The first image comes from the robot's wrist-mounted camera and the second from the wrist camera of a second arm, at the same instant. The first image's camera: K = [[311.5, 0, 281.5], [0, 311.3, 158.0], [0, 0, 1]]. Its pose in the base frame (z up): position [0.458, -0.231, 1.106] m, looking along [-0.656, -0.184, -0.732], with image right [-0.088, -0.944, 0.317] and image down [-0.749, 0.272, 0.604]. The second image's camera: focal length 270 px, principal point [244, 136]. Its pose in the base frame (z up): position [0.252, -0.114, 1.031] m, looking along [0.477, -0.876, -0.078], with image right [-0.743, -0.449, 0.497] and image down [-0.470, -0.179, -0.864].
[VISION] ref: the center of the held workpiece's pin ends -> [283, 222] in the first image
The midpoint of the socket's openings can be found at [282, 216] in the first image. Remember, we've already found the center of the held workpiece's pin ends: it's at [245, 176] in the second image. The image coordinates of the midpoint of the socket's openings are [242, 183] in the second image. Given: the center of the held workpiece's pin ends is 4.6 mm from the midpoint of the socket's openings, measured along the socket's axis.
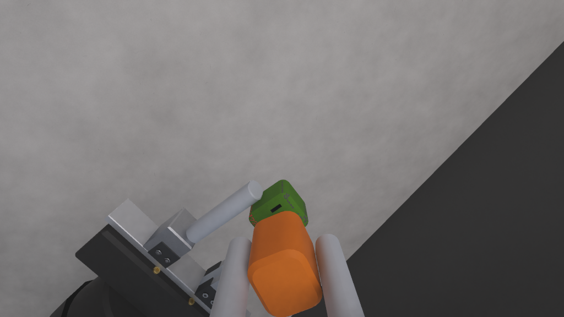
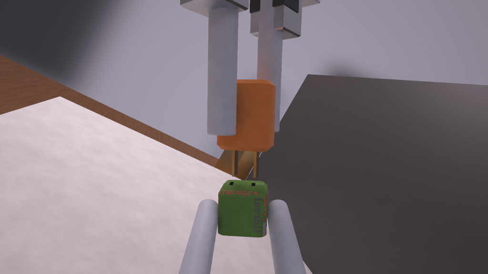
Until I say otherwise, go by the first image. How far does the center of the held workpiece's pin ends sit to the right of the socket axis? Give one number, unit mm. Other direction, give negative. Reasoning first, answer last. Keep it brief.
Tip at [283, 222], socket at [282, 216]
Gap along the axis ≈ 4.6 mm
Pushed straight in, it lands at [283, 218]
Its miss has a component of 0.6 px to the right
Scale that way ≈ 1.73 px/mm
Offset = 0.6 / 1.73 = 0.3 mm
Final answer: 0.3
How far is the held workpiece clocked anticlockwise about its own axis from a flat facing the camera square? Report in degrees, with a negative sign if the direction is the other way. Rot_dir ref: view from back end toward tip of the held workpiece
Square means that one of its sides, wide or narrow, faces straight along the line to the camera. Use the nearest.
23
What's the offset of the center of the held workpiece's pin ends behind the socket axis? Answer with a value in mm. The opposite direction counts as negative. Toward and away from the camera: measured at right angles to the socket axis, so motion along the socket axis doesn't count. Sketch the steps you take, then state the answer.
The first image: tip at [283, 222], socket at [282, 216]
The second image: tip at [245, 176], socket at [242, 183]
Let g be the gap along the axis, d the offset away from the first image's camera, and s the offset to the right in the first image
s ≈ 0.4 mm
In the first image it looks 3.5 mm out along the axis: 0.46 g + 0.89 d = 3.5
In the second image it looks 4.3 mm out along the axis: 0.97 g - 0.16 d + 0.2 s = 4.3
Solving: g = 4.6 mm, d = 1.6 mm
Final answer: 1.6
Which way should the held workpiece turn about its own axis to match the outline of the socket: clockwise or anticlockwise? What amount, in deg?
Anticlockwise, 12°
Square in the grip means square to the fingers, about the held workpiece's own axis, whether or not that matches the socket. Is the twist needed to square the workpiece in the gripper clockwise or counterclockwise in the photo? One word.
clockwise
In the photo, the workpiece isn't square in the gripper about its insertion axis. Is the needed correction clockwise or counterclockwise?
Clockwise
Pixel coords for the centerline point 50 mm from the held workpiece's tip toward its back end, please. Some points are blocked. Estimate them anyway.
[285, 282]
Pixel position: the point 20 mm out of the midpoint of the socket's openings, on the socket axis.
[283, 234]
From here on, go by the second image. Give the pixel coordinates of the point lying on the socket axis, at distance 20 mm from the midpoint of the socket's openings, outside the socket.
[243, 149]
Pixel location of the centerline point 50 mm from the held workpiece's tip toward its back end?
[247, 88]
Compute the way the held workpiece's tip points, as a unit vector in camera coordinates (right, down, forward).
[-0.02, 1.00, 0.09]
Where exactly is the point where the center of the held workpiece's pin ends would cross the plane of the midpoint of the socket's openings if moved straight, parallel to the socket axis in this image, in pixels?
[244, 184]
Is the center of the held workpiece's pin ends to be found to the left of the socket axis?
No
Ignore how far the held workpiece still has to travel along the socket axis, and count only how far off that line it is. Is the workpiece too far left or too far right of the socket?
right
